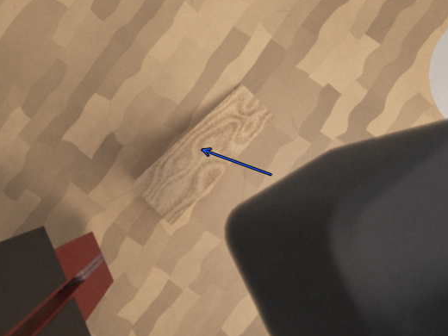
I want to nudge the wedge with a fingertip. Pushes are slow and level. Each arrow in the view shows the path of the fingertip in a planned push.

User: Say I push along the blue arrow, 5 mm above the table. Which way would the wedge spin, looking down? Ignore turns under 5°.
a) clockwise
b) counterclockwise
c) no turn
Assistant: b
